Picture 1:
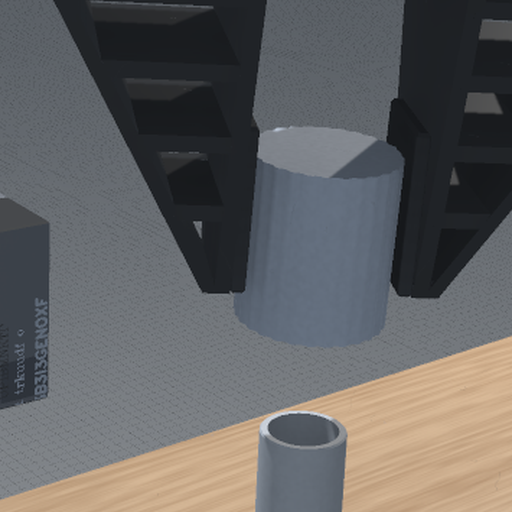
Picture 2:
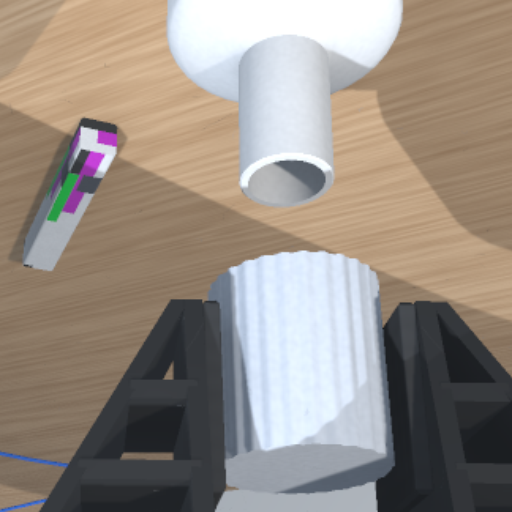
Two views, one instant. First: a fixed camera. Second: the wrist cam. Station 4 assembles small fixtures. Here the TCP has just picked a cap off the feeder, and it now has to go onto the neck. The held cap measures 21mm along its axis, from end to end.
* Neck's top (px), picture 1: [303, 429]
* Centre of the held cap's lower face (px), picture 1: [309, 314]
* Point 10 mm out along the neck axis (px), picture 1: [307, 355]
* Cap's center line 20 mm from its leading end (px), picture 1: [325, 160]
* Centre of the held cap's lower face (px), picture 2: [291, 290]
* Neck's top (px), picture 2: [286, 182]
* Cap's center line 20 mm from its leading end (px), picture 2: [302, 460]
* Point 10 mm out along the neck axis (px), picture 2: [288, 256]
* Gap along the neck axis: 15.1 mm
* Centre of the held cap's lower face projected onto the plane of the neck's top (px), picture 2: [288, 177]
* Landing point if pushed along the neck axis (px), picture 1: [302, 425]
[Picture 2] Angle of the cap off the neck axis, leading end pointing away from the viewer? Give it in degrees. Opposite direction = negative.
-2.3
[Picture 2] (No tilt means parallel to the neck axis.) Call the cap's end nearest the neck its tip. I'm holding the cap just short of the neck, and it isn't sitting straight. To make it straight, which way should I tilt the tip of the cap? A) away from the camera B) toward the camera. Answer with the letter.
A
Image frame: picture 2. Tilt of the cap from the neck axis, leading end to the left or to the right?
Left
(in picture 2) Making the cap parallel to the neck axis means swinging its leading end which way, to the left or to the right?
Right
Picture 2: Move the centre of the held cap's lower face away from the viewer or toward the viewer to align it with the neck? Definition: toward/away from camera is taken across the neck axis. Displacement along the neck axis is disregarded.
Away
